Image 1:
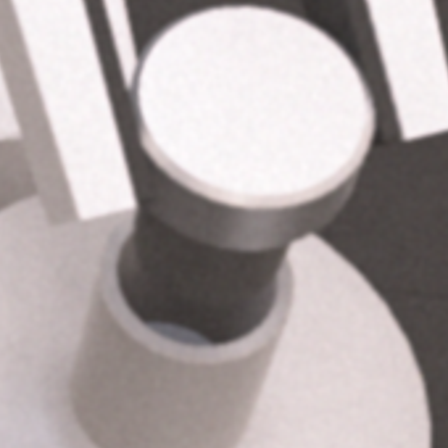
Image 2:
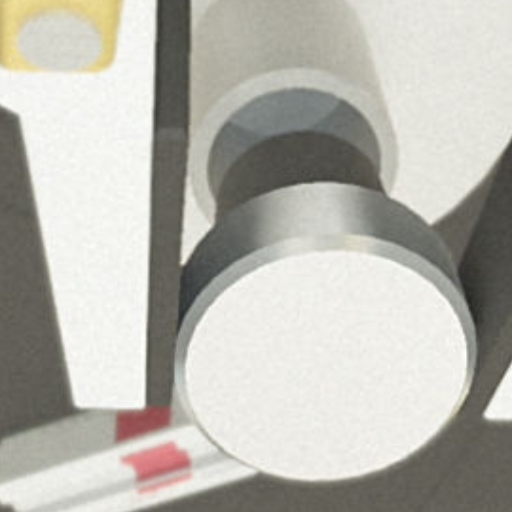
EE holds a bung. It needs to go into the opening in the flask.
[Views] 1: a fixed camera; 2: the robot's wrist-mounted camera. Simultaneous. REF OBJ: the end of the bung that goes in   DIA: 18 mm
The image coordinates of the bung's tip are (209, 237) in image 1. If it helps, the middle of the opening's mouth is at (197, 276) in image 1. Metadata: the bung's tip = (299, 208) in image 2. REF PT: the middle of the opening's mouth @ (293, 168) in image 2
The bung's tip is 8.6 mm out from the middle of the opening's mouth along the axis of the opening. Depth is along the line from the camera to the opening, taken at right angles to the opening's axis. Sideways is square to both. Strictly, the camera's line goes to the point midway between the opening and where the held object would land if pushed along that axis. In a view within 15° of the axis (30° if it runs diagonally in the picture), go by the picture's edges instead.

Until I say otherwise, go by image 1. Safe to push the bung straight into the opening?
Yes. It's lined up and straight, so guide it straight in.
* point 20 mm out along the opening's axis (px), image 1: (225, 184)
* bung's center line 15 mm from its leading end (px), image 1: (231, 166)
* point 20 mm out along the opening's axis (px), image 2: (309, 267)
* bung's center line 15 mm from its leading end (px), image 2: (312, 287)
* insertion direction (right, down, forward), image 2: [0.02, -0.57, 0.82]
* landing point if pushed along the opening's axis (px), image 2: (293, 168)
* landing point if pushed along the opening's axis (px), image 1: (197, 276)
